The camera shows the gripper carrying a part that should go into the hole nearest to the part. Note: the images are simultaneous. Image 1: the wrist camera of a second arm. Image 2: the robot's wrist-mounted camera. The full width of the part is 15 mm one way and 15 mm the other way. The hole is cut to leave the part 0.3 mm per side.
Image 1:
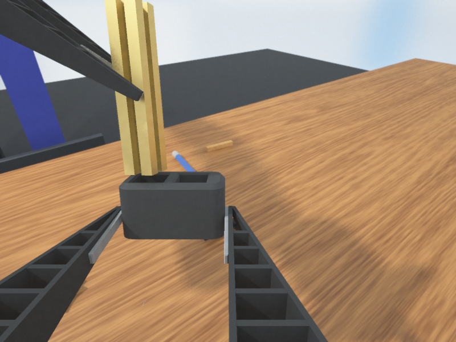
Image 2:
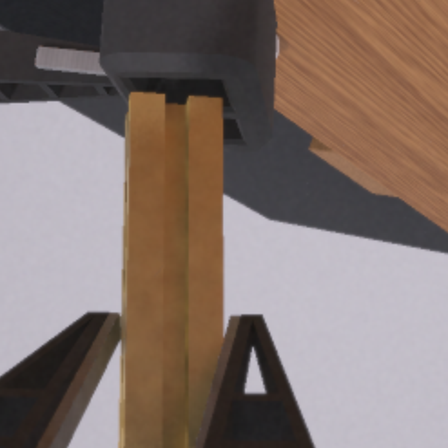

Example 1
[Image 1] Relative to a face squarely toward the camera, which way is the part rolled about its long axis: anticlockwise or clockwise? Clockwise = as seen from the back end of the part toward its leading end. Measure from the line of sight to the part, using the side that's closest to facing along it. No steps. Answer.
Clockwise
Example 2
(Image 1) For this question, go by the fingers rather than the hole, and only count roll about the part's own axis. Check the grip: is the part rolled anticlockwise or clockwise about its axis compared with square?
Clockwise
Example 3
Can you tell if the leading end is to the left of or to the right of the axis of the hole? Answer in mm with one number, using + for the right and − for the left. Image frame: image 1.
-1.6
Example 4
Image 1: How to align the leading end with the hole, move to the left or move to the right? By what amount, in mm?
1.6 mm right
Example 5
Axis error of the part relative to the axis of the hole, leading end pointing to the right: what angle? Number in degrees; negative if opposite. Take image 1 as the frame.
+1
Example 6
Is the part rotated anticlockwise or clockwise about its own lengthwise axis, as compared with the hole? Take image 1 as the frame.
Clockwise
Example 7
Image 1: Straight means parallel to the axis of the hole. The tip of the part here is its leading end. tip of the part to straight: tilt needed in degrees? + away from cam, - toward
+4°
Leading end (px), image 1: (146, 171)
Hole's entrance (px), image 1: (150, 177)
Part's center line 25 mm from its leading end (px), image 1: (141, 121)
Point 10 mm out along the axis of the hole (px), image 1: (149, 158)
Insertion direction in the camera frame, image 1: [0.00, 0.96, 0.26]
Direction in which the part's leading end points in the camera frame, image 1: [0.04, 0.98, 0.21]
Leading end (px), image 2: (172, 110)
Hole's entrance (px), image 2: (181, 96)
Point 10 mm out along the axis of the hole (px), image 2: (177, 150)
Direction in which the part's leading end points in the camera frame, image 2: [-0.04, -0.97, 0.25]
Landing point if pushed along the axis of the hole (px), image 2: (173, 93)
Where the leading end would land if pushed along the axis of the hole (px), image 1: (147, 178)
